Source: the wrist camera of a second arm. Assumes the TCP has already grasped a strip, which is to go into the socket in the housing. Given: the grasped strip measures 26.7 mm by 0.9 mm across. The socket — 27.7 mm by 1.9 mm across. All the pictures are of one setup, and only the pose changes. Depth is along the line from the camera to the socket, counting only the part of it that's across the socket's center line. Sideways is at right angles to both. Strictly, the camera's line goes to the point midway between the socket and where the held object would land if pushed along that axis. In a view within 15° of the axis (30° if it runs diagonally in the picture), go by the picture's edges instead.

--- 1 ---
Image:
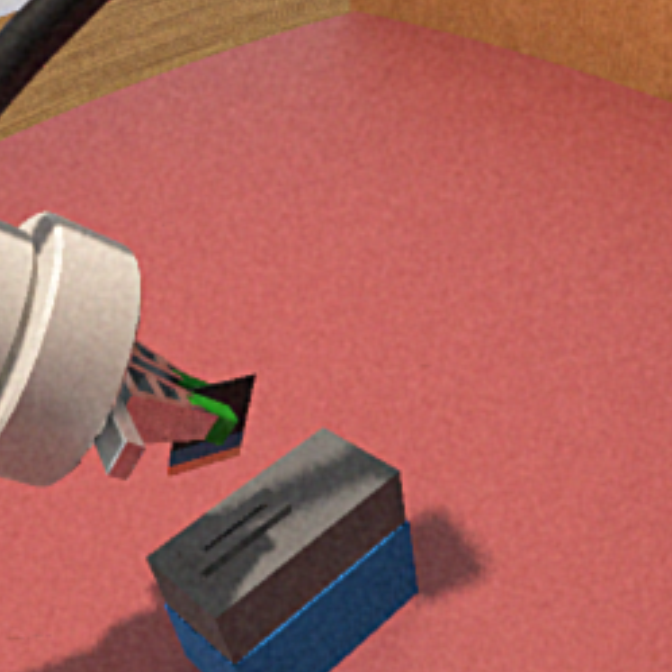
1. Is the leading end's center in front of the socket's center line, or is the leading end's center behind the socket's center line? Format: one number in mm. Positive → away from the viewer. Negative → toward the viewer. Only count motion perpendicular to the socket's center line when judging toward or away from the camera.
-2

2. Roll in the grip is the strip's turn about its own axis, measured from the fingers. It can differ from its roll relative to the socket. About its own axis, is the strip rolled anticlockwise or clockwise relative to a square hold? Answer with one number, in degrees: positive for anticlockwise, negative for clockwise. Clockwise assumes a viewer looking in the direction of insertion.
13

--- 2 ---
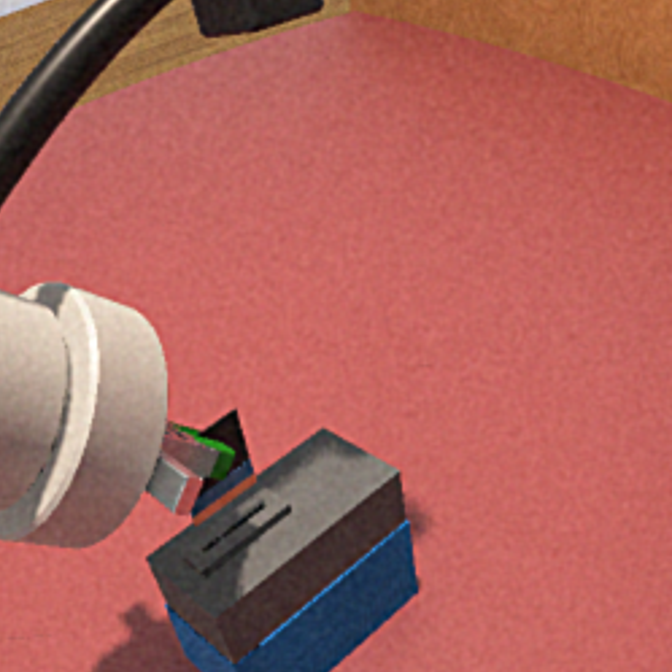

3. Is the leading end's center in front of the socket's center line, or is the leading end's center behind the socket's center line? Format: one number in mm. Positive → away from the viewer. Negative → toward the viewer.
0

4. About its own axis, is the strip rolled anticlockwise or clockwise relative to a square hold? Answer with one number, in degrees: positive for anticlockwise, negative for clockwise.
0
